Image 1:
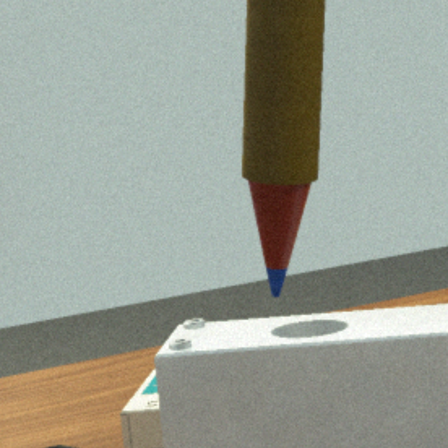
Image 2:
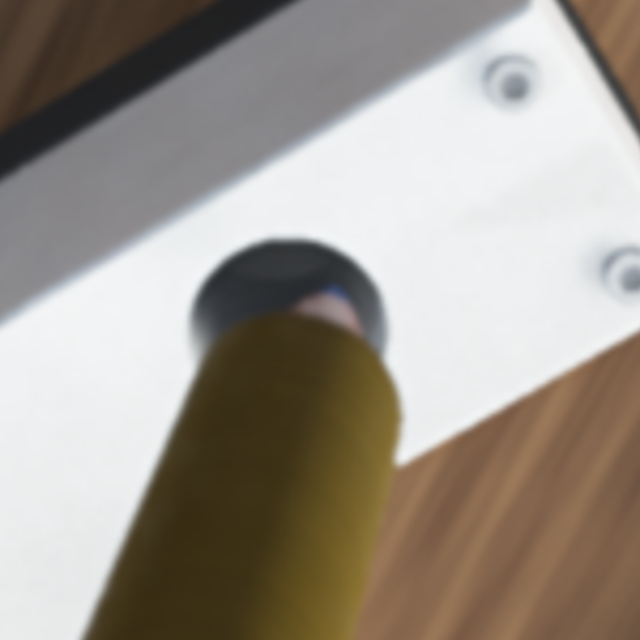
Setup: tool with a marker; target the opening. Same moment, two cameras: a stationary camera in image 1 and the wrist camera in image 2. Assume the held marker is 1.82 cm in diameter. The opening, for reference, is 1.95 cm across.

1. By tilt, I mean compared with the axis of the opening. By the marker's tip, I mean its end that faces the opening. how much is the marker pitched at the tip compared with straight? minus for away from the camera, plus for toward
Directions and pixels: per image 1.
-6°
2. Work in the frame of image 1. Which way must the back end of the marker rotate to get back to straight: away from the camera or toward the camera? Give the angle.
Away from the camera, 6°
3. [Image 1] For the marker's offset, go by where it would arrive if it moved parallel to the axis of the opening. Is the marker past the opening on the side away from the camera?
No
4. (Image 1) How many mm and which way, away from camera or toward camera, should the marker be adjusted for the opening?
3.3 mm away from the camera.
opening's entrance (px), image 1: (309, 328)
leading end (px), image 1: (275, 295)
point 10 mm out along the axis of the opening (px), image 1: (305, 288)
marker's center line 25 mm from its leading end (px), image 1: (279, 194)
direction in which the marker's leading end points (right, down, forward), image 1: [-0.04, 0.98, 0.21]
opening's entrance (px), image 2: (287, 332)
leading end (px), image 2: (334, 295)
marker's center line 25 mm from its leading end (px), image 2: (301, 395)
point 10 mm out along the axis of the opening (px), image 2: (291, 370)
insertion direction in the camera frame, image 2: [0.02, -0.35, 0.94]
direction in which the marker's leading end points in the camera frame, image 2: [0.18, -0.35, 0.92]
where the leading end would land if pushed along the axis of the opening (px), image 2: (329, 261)
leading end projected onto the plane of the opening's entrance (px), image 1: (279, 334)
